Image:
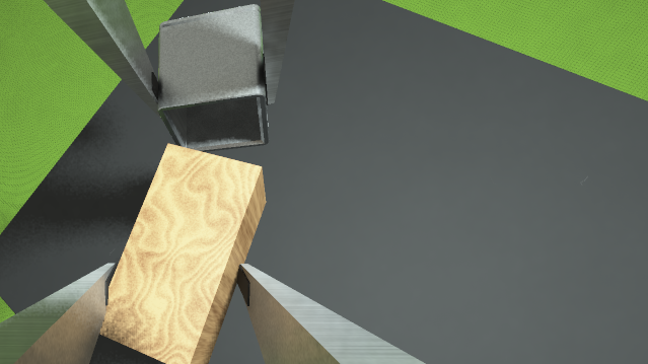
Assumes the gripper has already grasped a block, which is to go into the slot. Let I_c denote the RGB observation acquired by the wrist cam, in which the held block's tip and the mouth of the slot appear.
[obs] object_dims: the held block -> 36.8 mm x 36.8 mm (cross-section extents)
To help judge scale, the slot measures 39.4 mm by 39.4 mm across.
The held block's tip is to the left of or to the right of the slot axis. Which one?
right
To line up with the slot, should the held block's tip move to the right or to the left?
left
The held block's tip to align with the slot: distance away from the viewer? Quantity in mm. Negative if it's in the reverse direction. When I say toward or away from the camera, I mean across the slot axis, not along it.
21.3
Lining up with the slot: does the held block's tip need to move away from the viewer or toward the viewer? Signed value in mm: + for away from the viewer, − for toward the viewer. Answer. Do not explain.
21.3
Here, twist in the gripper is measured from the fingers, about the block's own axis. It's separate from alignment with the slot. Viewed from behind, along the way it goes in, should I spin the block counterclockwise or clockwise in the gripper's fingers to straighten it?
clockwise
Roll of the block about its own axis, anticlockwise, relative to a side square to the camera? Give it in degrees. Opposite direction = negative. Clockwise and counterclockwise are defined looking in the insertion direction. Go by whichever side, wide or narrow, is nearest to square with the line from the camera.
16.1
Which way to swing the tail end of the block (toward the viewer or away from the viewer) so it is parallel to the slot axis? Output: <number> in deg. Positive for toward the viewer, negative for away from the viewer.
2.2
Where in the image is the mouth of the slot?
(217, 128)
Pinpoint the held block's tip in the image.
(220, 174)
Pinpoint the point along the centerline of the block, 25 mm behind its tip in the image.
(198, 231)
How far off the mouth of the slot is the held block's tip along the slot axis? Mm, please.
32.9 mm
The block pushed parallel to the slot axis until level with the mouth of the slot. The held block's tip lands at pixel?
(218, 103)
